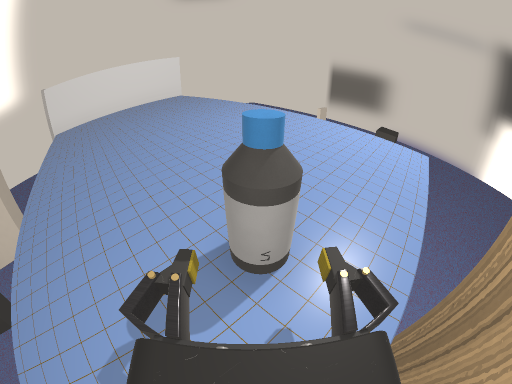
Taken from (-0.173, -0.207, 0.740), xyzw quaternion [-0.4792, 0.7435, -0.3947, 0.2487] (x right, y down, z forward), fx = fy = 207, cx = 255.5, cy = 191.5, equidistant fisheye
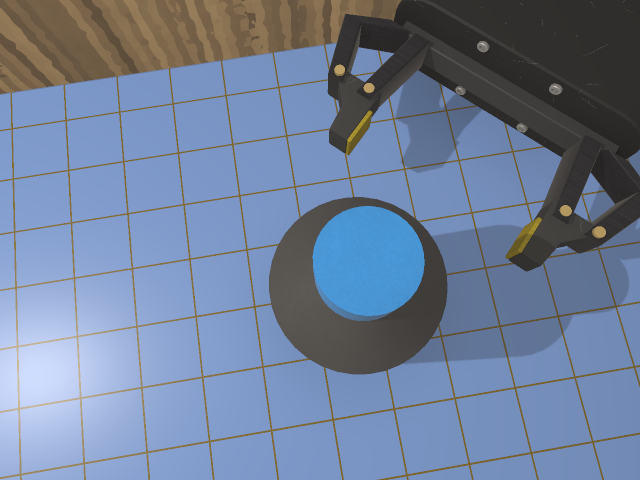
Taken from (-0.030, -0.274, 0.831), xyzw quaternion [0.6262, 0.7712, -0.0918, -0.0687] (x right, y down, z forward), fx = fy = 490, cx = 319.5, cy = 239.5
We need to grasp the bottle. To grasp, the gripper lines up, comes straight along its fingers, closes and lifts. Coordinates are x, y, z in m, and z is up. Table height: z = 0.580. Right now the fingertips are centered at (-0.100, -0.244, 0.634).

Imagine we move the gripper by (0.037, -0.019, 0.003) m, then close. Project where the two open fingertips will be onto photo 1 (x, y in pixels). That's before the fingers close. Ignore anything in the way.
(209, 212) and (310, 211)

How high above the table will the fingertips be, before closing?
0.058 m

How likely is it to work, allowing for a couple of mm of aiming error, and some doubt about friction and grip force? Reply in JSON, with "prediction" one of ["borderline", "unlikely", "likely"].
{"prediction": "borderline"}

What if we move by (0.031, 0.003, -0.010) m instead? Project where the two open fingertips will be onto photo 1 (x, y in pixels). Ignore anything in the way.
(187, 236) and (289, 237)

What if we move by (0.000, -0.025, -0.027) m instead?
(236, 268) and (336, 263)

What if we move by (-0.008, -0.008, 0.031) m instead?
(203, 227) and (349, 224)
